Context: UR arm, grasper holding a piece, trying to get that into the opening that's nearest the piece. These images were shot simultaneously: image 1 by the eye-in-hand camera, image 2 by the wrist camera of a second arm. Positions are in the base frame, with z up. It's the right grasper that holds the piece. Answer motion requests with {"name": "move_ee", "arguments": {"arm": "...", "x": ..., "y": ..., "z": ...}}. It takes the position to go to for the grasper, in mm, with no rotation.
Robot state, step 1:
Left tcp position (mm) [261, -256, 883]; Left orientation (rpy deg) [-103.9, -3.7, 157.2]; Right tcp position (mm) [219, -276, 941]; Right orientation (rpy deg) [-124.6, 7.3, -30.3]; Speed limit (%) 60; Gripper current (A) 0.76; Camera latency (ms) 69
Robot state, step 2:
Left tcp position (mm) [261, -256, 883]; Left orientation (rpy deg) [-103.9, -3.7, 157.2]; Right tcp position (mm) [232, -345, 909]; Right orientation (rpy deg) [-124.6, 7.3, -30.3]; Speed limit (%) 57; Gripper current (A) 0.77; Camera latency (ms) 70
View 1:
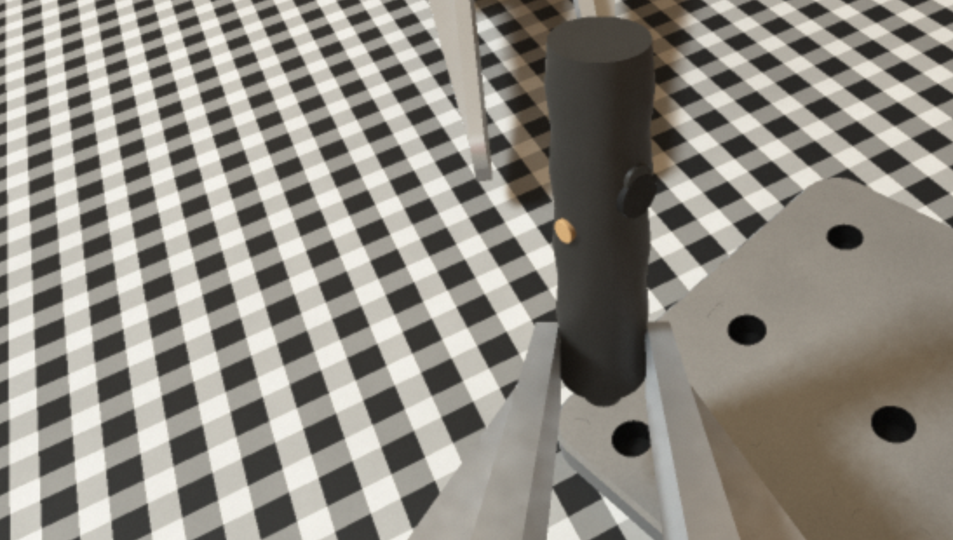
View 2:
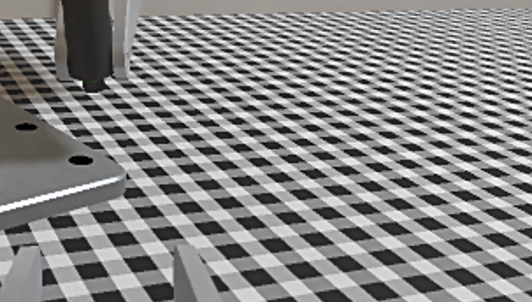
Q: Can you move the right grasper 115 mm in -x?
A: {"name": "move_ee", "arguments": {"arm": "right", "x": 117, "y": -345, "z": 909}}
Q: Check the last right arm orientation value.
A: [-124.6, 7.3, -30.3]
